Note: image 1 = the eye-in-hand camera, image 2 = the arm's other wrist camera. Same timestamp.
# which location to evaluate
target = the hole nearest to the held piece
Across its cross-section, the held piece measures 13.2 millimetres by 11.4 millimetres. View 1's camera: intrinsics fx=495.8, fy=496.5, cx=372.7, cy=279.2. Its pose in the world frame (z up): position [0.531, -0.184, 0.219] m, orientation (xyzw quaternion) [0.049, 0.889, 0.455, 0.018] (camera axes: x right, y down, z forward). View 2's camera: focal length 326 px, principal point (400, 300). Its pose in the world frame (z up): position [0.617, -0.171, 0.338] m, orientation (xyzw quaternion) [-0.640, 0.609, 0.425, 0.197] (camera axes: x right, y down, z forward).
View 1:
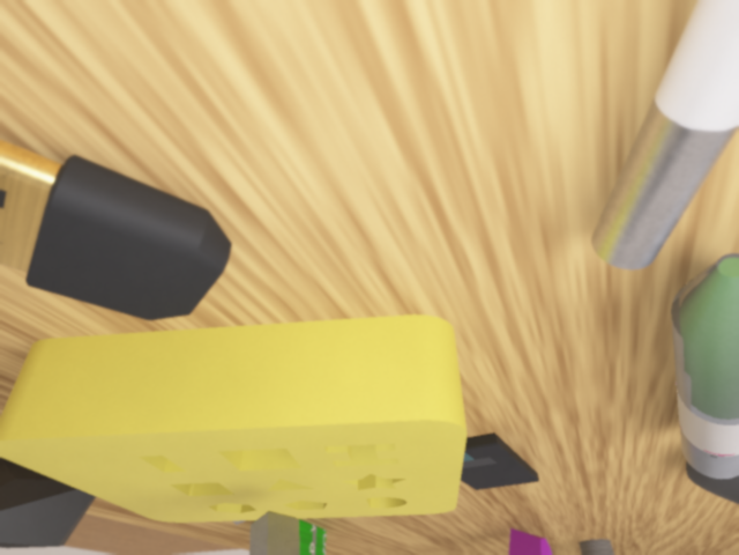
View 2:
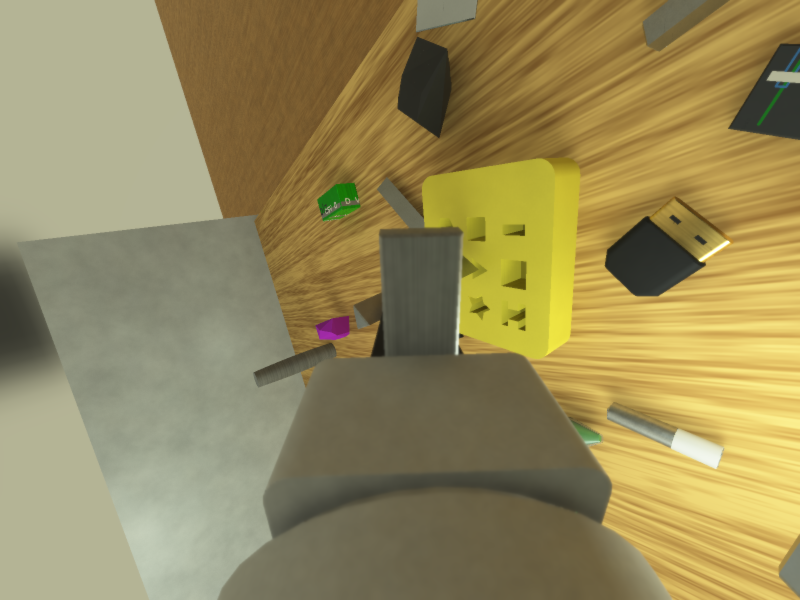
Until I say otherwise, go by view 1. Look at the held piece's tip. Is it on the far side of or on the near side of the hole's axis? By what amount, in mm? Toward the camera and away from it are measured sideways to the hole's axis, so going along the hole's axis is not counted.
far side, 0.6 mm
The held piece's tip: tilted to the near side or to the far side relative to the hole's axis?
far side
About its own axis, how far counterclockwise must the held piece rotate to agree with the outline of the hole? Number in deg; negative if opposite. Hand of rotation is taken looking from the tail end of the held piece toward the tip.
6.2
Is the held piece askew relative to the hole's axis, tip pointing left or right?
left
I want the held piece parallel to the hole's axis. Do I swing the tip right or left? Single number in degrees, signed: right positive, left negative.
5.4
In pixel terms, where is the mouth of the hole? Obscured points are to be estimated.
(287, 486)
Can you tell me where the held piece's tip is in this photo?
(272, 516)
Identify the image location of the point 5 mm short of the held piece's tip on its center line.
(272, 537)
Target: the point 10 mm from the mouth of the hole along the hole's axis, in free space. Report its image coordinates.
(284, 525)
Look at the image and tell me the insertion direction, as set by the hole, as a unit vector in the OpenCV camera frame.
[-0.01, -0.81, 0.59]
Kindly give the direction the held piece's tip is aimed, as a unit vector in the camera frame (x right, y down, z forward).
[-0.11, -0.78, 0.61]
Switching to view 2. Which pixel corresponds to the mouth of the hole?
(477, 269)
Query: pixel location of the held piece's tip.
(468, 266)
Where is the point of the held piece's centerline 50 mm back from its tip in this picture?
(406, 297)
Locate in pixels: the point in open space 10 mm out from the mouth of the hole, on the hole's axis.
(466, 272)
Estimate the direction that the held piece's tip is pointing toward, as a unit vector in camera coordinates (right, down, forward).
[0.75, -0.37, 0.55]
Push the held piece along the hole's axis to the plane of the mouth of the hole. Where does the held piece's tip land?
(477, 264)
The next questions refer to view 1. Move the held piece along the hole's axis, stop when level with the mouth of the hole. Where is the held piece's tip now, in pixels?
(275, 486)
